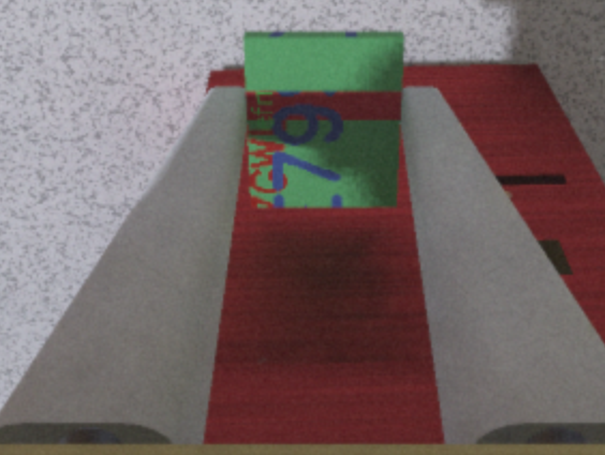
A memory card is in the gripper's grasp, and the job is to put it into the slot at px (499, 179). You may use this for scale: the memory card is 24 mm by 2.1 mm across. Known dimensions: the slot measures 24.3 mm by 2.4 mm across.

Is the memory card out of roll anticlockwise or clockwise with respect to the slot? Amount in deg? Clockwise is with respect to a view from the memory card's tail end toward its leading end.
Clockwise, 2°
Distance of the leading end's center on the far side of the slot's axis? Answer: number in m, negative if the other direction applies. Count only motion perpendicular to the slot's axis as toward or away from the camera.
-0.014
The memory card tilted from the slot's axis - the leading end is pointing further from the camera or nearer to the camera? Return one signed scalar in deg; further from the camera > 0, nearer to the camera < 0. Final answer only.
0
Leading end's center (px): (323, 203)
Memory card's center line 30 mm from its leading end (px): (323, 45)
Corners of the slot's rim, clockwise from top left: (430, 176), (563, 173), (568, 182), (432, 186)
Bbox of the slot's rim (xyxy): [430, 173, 568, 186]
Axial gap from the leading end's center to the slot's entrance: 0.003 m
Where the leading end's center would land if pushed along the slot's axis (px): (323, 217)
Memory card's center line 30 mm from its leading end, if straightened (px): (323, 45)
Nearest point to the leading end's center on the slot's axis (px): (500, 165)
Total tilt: 0°
